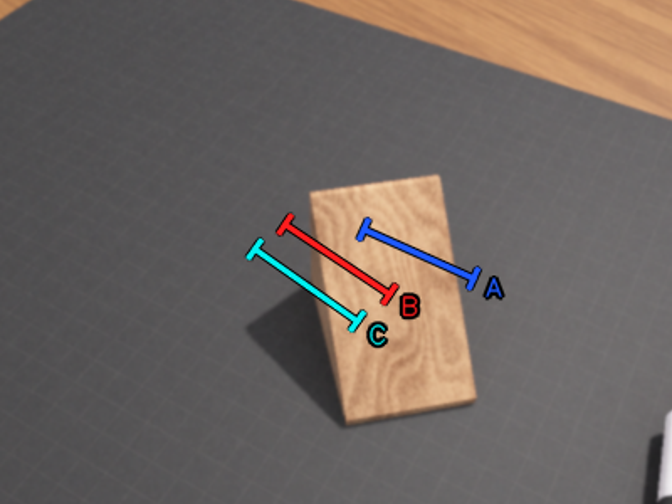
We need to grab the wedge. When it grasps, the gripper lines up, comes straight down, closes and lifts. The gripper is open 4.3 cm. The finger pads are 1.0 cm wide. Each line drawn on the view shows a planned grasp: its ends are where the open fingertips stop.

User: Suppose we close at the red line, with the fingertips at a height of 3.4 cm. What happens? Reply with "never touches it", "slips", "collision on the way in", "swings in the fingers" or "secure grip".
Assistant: slips
